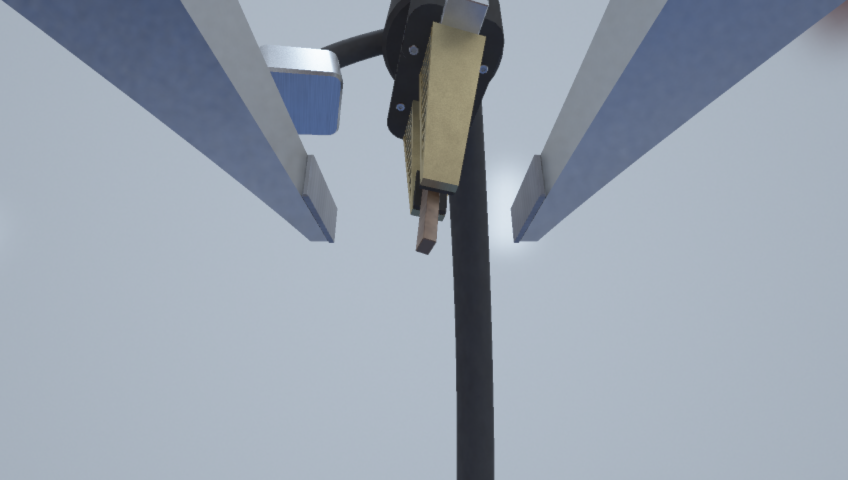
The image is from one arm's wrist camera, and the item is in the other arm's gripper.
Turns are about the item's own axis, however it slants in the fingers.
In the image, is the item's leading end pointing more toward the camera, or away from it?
Toward
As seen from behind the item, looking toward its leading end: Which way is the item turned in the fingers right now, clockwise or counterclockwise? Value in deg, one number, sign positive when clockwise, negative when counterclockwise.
-7.4
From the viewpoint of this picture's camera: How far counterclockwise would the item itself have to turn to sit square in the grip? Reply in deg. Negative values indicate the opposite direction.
7.4
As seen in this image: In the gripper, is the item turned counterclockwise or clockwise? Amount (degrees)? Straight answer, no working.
Clockwise, 7.4°
